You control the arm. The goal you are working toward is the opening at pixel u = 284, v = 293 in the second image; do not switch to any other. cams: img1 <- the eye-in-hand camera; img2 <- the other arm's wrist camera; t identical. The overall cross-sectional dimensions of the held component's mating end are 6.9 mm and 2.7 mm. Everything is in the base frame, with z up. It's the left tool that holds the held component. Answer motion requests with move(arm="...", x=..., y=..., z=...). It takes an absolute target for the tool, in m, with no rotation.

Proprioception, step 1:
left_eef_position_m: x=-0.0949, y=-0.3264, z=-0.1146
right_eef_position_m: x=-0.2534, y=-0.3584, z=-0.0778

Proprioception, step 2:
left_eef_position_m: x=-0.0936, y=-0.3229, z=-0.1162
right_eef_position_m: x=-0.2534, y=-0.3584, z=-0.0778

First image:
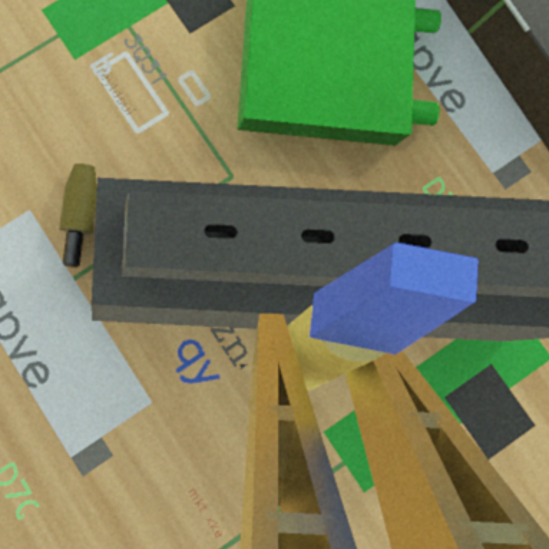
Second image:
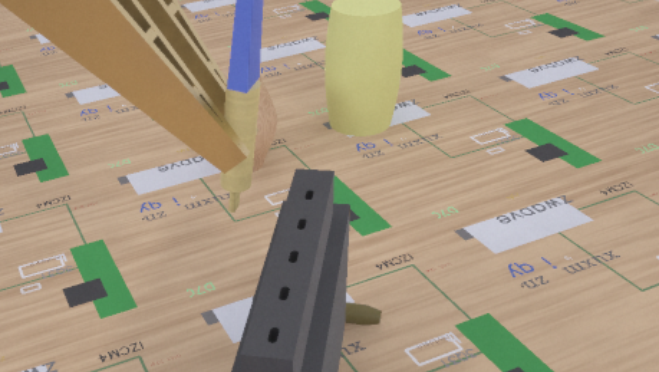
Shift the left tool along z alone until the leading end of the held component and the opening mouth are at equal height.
move(arm="left", x=-0.0936, y=-0.3229, z=-0.1167)
